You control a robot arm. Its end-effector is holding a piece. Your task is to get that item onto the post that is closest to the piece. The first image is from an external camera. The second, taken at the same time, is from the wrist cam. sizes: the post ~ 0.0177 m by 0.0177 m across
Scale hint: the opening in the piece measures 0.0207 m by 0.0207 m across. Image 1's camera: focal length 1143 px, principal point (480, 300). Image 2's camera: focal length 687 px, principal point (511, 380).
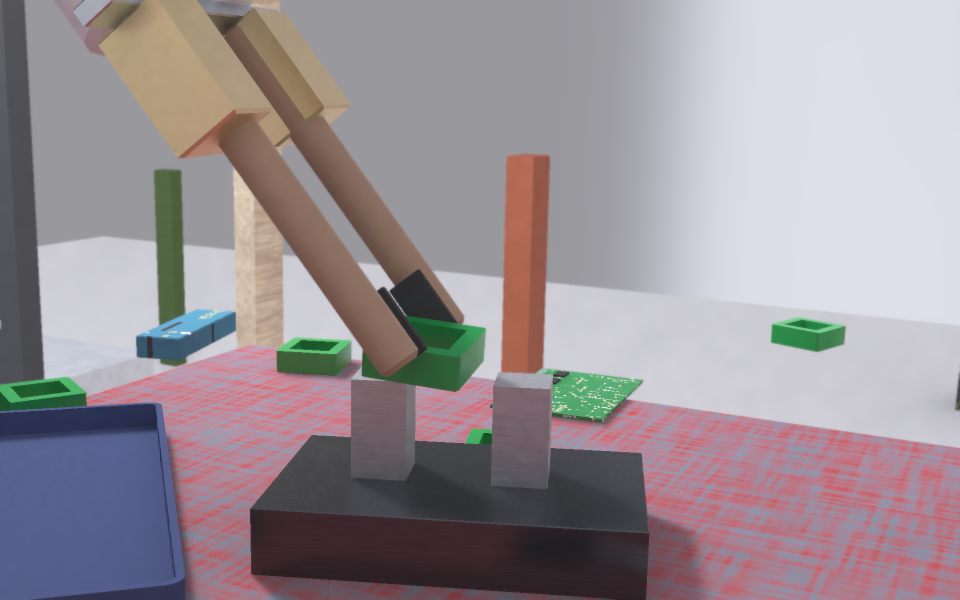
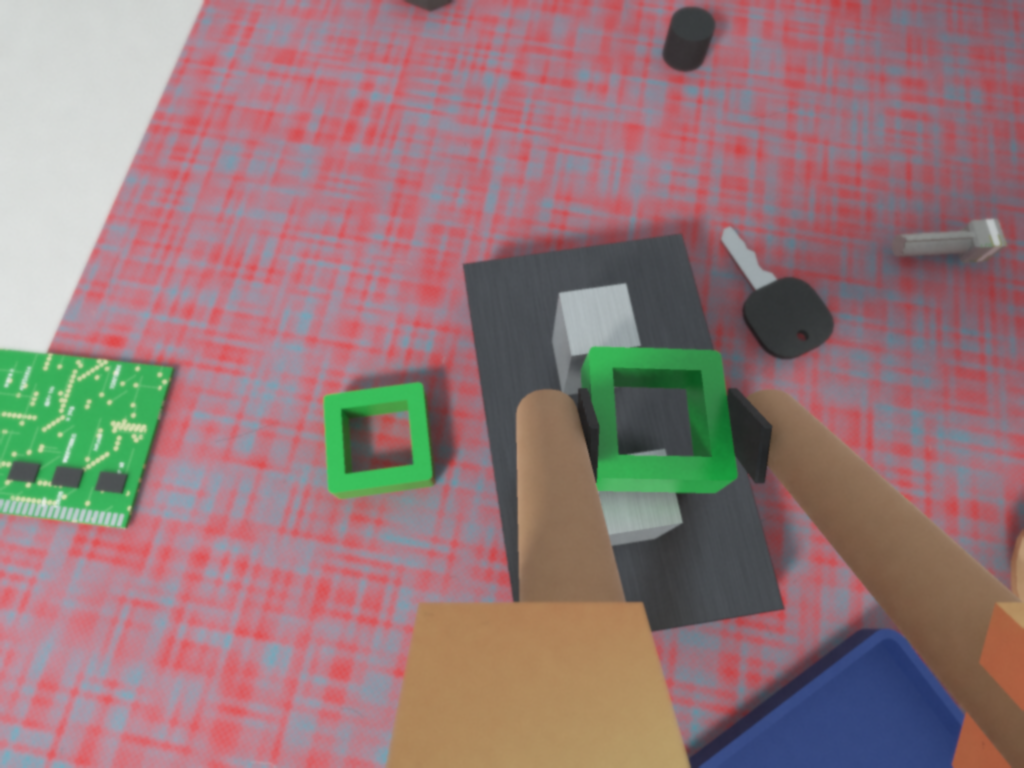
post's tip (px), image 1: (384, 373)
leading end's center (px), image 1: (424, 368)
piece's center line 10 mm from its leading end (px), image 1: (425, 338)
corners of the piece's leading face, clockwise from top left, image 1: (359, 376), (394, 346), (484, 360), (457, 392)
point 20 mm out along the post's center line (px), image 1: (384, 312)
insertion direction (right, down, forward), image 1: [-0.02, 0.98, 0.19]
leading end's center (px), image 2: (647, 427)
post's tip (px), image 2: (636, 491)
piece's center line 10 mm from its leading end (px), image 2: (659, 412)
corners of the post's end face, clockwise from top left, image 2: (592, 460), (665, 448), (682, 522), (607, 534)
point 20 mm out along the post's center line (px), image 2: (653, 473)
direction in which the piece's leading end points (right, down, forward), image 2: [-0.08, 0.40, 0.91]
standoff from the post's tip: 4 mm
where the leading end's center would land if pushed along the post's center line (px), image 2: (645, 431)
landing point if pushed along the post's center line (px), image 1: (424, 379)

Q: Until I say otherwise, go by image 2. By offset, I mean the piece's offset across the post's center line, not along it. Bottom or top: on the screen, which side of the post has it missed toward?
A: top

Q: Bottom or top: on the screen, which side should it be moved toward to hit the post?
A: bottom

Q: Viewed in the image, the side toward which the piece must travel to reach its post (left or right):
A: Left

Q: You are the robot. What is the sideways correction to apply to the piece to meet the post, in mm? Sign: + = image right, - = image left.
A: -3 mm

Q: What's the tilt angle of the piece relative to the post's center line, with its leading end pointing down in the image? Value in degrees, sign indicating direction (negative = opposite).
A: 4.1

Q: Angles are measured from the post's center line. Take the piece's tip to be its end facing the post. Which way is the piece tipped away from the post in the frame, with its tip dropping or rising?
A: dropping

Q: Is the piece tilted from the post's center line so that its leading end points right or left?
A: left

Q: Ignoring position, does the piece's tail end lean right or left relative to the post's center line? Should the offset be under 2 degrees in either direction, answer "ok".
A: right

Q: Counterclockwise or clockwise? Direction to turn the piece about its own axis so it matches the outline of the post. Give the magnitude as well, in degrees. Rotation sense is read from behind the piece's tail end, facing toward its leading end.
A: counterclockwise, 8.9 degrees

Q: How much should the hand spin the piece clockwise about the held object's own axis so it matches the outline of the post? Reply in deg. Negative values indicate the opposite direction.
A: -8.9

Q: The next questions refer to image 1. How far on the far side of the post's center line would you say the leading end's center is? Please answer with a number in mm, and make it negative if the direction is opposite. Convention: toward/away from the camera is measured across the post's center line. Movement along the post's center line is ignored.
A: -7

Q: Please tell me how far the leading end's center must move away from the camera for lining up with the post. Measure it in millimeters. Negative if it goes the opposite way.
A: 7
